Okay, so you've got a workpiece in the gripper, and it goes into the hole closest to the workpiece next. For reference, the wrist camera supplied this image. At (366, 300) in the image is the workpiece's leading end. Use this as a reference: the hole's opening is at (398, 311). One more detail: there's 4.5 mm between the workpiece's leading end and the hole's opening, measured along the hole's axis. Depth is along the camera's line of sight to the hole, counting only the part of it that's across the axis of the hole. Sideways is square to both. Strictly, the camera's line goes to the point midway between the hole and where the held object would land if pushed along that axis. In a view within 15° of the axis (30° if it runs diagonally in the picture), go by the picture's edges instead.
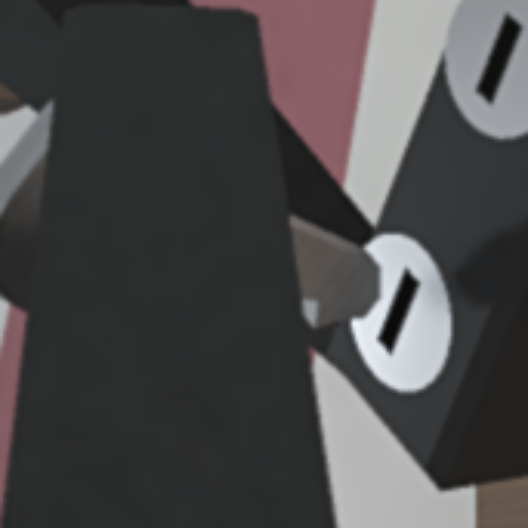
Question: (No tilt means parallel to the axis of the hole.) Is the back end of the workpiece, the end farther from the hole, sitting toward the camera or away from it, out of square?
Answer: Toward the camera

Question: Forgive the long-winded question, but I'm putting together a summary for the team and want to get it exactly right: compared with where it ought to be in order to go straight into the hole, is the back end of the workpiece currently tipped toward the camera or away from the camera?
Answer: Toward

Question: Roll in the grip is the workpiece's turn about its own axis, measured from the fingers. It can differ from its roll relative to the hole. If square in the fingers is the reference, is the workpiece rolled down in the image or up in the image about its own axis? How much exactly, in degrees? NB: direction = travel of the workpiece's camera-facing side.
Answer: up, 2°

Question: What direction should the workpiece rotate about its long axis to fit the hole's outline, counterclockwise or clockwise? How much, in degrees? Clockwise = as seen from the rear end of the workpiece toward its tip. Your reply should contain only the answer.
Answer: counterclockwise, 3°

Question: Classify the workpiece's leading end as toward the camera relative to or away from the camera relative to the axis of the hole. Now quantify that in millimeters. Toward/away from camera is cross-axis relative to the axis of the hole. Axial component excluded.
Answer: toward, 0.6 mm

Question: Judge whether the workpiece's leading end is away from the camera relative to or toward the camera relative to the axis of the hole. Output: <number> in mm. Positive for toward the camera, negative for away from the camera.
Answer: 0.6

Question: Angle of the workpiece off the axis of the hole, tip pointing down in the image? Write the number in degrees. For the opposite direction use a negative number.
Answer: 17

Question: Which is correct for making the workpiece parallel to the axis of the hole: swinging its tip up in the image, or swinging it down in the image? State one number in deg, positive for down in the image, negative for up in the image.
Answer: -17
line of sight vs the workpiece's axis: 38°
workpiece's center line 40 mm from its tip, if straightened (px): (6, 335)
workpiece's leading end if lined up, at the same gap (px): (364, 314)
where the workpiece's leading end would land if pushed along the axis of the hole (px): (401, 297)
